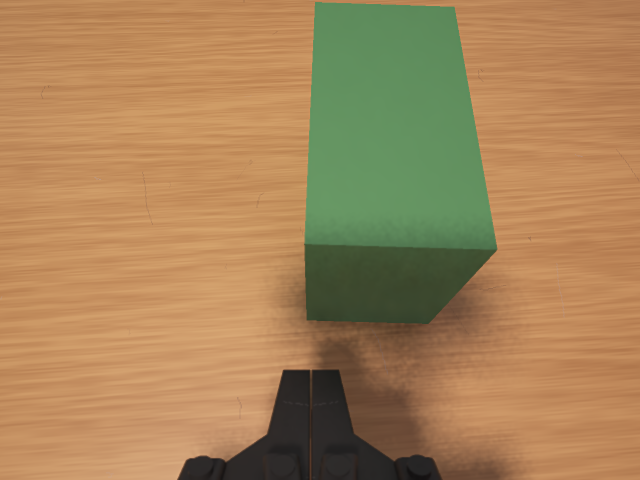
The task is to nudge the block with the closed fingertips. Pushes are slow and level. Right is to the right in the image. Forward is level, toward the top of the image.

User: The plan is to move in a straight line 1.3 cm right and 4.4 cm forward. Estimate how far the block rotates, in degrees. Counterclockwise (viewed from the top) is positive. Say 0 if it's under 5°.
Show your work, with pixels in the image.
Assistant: The push goes from [311, 384] to [356, 234].
In the image, it goes mostly up.
The center of mass is at [375, 174]. Projected to the push's height, it's at [383, 138].
The push's line passes through the center of mass.
Pushing up, through the center of mass, slides it with almost no turn.
Answer: 0
